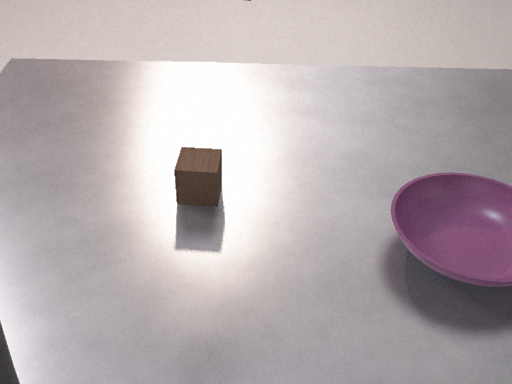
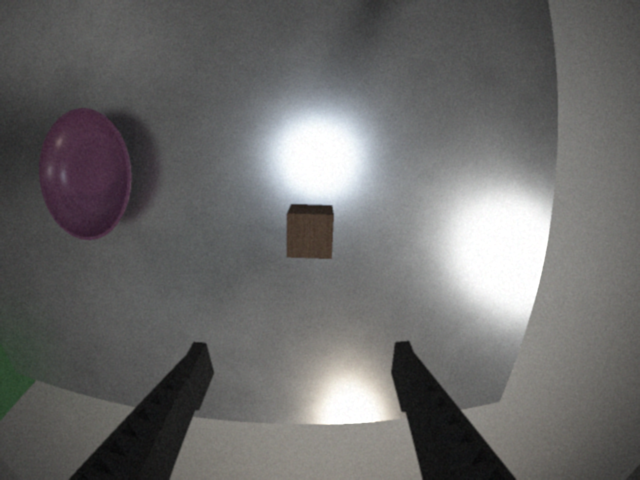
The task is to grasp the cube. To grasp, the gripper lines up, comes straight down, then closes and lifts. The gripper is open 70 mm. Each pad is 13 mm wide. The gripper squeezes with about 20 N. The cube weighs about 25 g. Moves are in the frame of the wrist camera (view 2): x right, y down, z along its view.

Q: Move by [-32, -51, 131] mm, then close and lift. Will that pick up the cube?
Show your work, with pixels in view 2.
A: Open fingertips: [225, 234] and [313, 232]
Their height above the table: 26 mm
Way in: a finger hits the cube at [314, 244].
Answer: No.

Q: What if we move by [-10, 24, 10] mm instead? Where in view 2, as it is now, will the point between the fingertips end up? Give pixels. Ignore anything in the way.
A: [279, 403]

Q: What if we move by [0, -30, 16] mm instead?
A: [300, 277]

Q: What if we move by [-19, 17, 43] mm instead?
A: [268, 359]

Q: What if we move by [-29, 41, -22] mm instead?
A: [221, 475]
